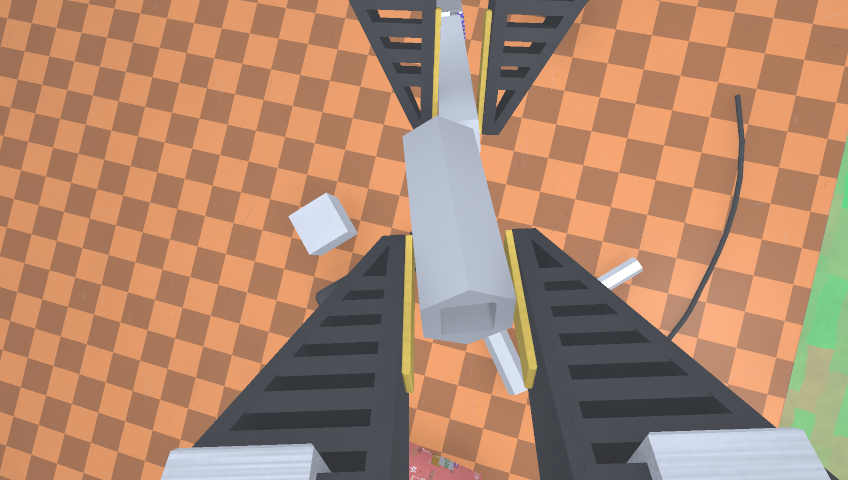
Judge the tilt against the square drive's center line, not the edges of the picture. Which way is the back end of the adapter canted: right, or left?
It's canted right.
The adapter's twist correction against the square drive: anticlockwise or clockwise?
The twist correction is anticlockwise.
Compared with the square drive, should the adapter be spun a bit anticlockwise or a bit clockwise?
anticlockwise
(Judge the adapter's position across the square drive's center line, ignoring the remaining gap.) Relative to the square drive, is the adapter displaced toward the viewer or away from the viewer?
Away from the viewer
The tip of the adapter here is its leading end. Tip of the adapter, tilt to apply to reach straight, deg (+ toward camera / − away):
-9°
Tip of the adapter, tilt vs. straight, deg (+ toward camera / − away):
9°
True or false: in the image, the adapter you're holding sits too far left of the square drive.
True
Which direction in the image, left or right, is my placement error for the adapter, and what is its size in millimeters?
Left, 5.5 mm
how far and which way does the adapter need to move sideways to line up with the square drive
5.5 mm right
